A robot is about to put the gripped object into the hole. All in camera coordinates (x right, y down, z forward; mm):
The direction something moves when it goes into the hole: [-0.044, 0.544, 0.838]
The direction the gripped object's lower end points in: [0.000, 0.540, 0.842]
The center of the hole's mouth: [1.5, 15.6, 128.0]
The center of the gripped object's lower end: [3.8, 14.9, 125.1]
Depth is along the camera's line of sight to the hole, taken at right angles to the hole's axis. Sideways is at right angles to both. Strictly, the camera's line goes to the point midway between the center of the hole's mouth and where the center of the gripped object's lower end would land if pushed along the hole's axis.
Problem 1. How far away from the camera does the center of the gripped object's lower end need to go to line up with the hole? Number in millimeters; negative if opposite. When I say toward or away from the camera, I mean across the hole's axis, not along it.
1
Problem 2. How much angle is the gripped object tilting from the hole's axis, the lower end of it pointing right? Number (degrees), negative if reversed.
2.5
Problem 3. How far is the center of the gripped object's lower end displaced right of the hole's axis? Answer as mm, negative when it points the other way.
2
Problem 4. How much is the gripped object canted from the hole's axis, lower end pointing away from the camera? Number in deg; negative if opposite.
0.7
